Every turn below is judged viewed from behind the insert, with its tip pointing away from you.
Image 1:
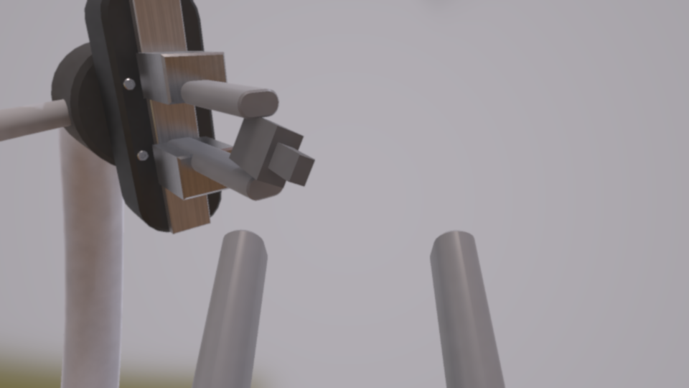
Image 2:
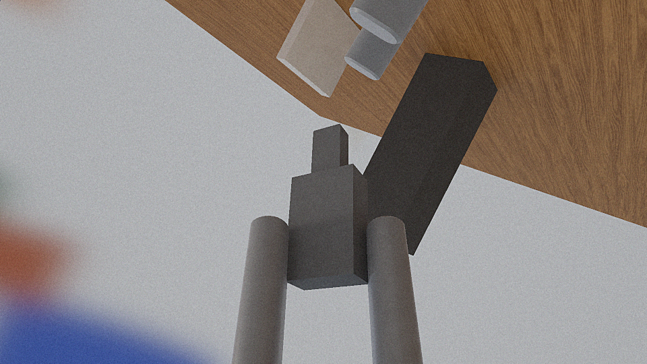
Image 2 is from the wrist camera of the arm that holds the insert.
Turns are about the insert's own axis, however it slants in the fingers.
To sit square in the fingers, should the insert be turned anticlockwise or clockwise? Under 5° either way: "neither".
Clockwise
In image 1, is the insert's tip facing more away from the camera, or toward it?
Toward
